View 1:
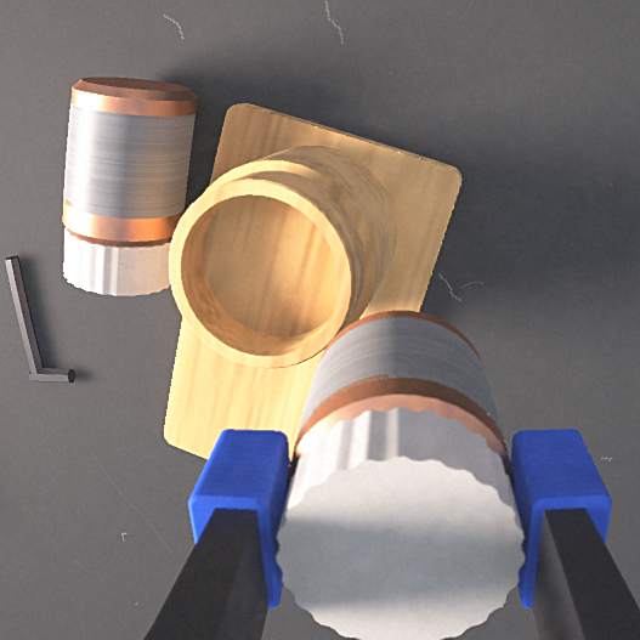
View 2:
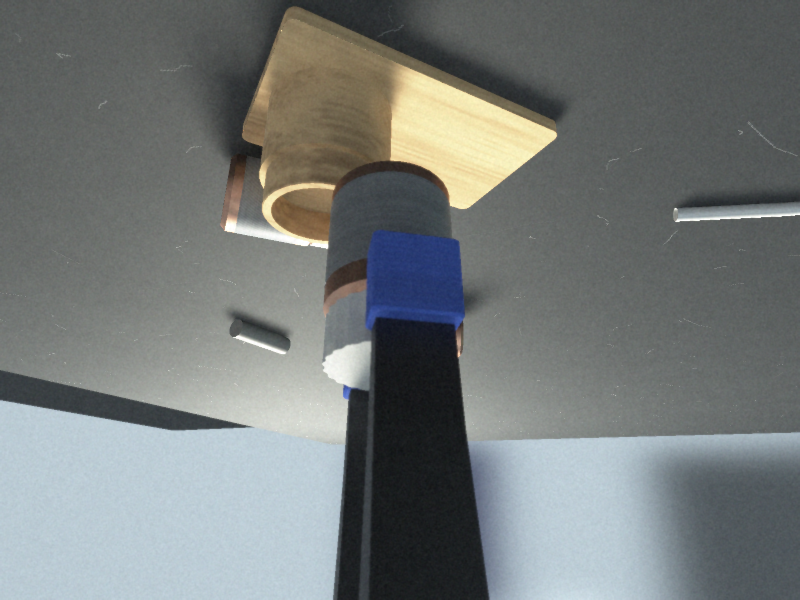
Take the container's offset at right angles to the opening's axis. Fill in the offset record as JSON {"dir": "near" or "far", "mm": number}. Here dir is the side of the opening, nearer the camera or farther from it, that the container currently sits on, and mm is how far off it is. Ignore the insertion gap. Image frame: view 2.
{"dir": "near", "mm": 27.5}
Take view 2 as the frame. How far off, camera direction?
27.5 mm too close to the camera.
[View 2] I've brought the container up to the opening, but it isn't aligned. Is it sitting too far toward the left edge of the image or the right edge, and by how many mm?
The right edge, 19.2 mm
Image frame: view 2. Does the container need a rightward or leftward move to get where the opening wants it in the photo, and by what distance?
Leftward, 19.2 mm
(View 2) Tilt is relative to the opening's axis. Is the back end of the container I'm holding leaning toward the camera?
Yes.
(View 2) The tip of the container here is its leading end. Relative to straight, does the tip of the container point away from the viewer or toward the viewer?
away
